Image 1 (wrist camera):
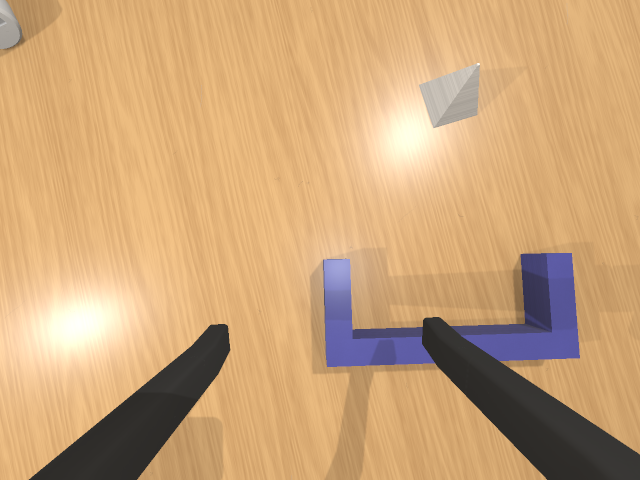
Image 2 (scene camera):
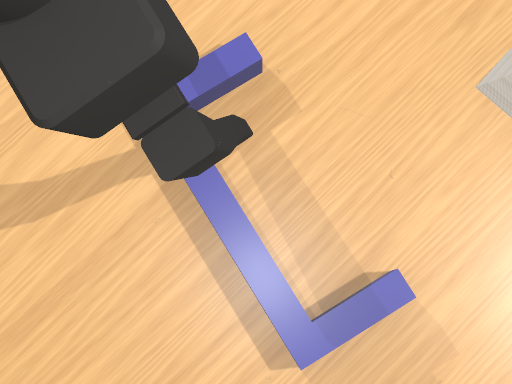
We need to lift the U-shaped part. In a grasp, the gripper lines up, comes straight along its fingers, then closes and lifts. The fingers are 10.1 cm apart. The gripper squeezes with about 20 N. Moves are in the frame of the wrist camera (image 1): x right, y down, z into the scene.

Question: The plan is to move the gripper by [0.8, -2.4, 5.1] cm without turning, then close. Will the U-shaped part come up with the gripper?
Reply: Yes

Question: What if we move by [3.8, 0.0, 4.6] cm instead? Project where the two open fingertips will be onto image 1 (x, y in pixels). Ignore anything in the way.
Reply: [306, 315] and [453, 310]

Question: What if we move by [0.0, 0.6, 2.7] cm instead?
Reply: [243, 333] and [406, 327]

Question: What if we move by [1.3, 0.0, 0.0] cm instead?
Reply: [254, 338] and [447, 331]

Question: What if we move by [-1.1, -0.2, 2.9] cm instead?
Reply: [225, 318] and [387, 313]

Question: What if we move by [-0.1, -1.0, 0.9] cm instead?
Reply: [232, 315] and [414, 309]
